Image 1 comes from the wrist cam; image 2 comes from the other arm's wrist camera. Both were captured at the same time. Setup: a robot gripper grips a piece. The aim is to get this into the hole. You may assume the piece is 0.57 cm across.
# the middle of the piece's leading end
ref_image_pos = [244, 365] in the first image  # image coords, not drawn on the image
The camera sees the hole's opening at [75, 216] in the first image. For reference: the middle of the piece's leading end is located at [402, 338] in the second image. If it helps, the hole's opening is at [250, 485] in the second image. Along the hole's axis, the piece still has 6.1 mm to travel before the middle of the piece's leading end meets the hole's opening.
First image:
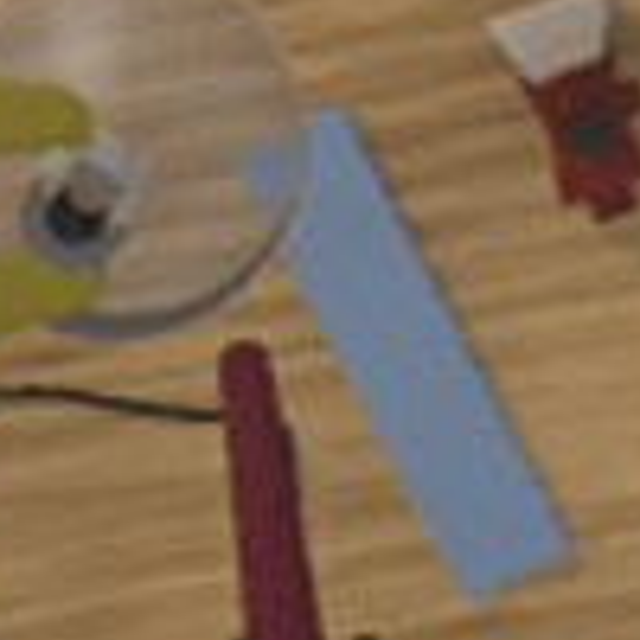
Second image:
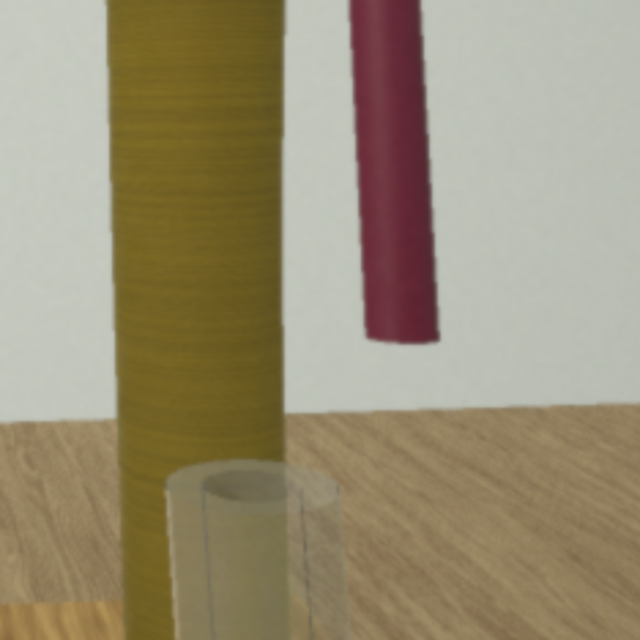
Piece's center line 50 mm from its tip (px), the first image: [264, 499]
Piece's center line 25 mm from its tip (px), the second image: [386, 35]
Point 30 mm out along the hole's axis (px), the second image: [219, 55]
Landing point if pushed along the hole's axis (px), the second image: [408, 413]
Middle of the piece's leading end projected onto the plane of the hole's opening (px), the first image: [245, 354]

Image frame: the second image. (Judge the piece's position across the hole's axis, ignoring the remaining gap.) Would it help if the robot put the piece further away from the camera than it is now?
No

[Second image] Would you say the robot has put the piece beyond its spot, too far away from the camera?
Yes

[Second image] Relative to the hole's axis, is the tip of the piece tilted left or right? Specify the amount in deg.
Left, 2°

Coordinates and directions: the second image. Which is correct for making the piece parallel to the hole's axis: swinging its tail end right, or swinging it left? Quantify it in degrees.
Left, 2°

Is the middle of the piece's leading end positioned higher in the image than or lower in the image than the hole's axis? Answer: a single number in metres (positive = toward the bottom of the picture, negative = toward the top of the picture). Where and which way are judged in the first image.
0.015

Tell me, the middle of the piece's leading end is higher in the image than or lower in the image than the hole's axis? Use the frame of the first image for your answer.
Lower

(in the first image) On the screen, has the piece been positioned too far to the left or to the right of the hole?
It has been positioned too far to the right.
